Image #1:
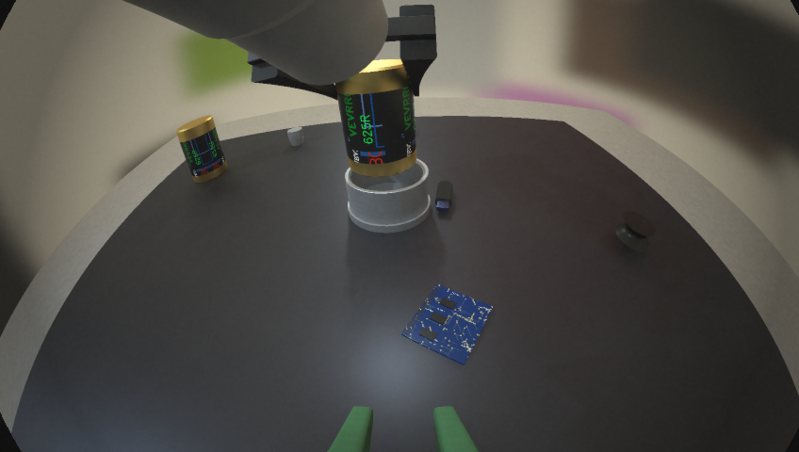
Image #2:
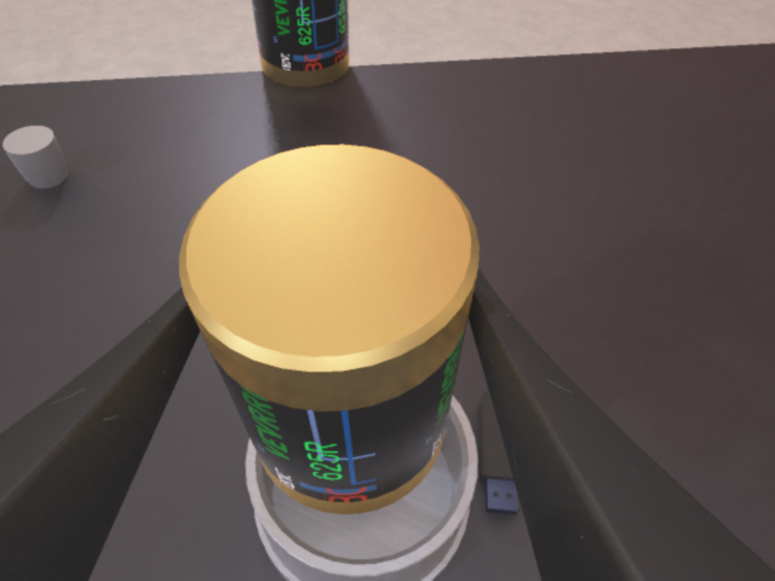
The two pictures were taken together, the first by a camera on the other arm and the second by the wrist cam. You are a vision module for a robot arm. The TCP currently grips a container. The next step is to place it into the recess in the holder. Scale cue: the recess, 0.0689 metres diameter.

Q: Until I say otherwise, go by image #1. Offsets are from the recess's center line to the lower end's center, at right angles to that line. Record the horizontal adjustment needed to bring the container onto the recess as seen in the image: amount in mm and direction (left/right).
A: 2.7 mm right
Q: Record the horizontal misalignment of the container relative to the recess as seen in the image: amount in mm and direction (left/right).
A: 2.7 mm left
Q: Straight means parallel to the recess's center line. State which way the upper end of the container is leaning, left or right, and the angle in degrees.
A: Left, 2 degrees
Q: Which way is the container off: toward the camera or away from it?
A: Away from the camera, 9.5 mm.
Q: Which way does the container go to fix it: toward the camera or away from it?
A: Toward the camera, 9.5 mm.
